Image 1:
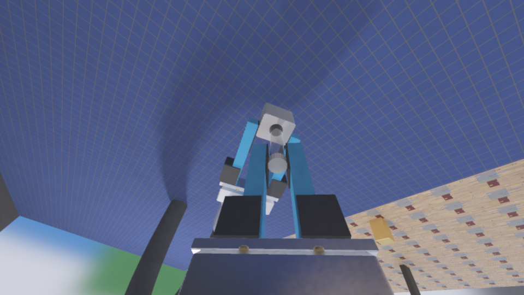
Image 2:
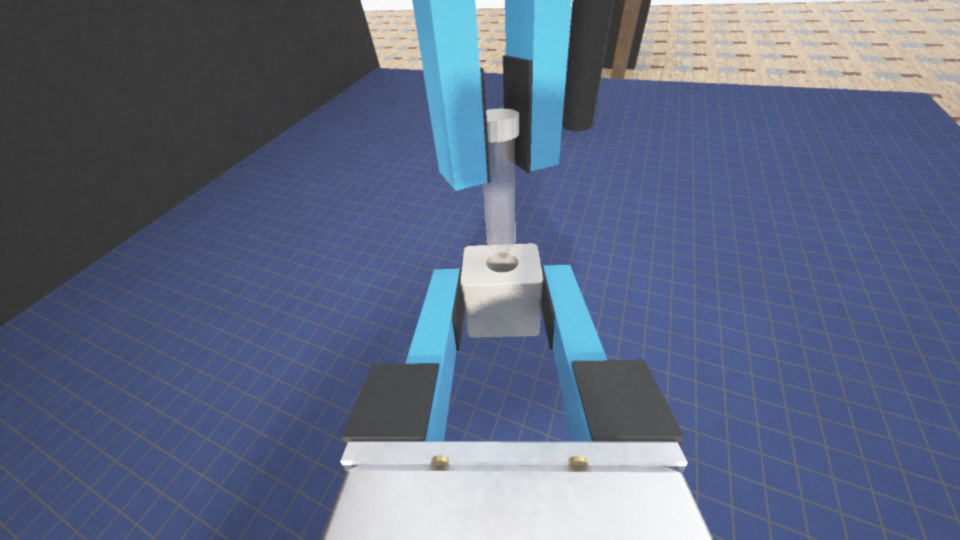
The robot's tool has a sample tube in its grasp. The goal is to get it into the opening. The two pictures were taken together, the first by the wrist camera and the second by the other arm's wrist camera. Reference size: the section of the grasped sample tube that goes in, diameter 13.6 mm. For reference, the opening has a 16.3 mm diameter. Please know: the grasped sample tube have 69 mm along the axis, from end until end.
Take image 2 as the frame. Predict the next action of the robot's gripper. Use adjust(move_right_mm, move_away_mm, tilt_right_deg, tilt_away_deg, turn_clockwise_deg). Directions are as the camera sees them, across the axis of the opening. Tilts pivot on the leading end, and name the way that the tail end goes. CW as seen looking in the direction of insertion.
adjust(0.1, -0.9, 0, 0, 0)
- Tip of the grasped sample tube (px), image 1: (276, 129)
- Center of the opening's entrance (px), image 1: (276, 130)
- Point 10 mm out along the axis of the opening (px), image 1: (276, 134)
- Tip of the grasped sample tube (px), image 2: (502, 260)
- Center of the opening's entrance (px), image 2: (502, 262)
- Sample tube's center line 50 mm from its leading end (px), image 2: (498, 165)
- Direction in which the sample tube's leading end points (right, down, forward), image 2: [0.08, 0.77, 0.63]
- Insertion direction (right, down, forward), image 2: [0.07, 0.77, 0.63]
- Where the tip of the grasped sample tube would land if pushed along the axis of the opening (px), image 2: (502, 261)
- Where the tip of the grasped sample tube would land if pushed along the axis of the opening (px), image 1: (276, 129)
